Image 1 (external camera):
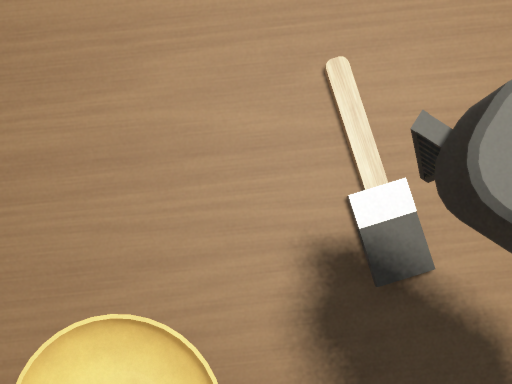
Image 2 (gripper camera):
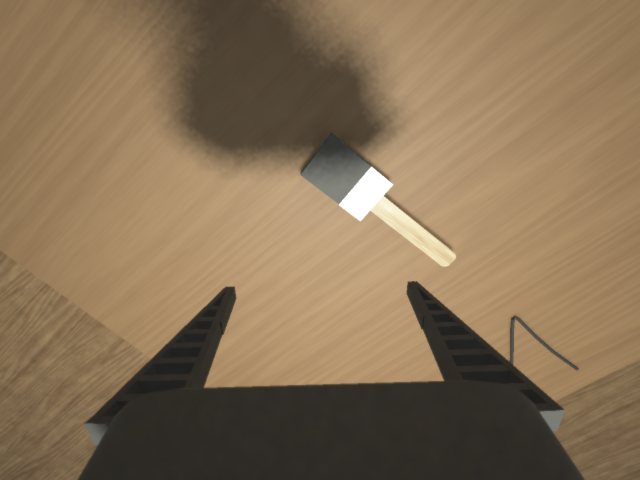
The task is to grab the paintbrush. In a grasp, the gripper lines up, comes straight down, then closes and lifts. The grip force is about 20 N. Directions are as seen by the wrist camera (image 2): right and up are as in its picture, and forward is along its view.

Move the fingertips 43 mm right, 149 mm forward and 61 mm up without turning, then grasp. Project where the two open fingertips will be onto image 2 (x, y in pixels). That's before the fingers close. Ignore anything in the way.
[318, 204] and [413, 201]

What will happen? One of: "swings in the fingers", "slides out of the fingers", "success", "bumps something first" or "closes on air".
success
